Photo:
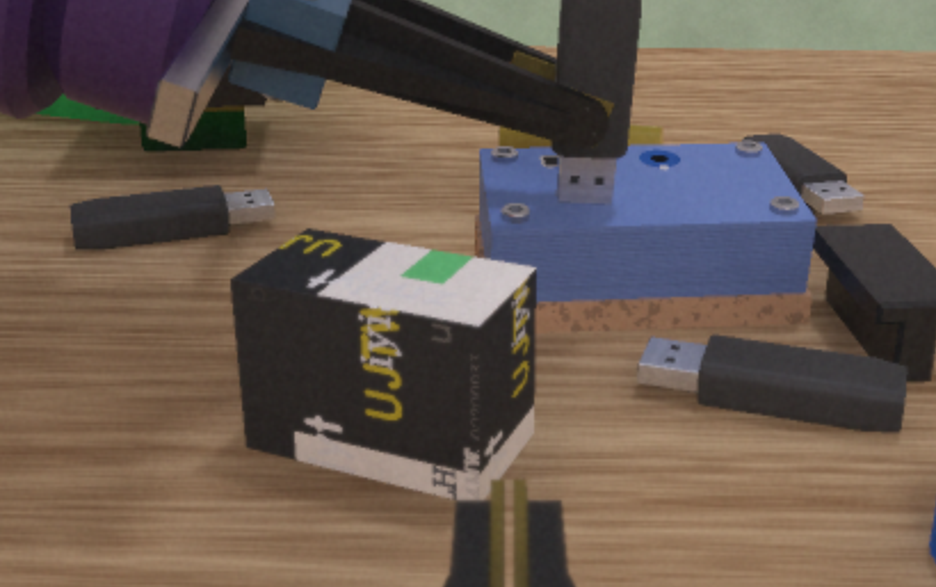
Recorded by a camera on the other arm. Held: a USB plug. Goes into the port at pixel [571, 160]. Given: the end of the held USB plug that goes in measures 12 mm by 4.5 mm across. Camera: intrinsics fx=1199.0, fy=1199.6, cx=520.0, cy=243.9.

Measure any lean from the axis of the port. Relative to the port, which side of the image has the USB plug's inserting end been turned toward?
Left
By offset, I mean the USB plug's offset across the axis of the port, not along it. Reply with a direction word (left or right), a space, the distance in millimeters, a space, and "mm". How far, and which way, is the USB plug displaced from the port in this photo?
right 3.2 mm
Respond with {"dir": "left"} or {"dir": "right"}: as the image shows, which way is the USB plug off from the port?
{"dir": "right"}
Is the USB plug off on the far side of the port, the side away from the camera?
No
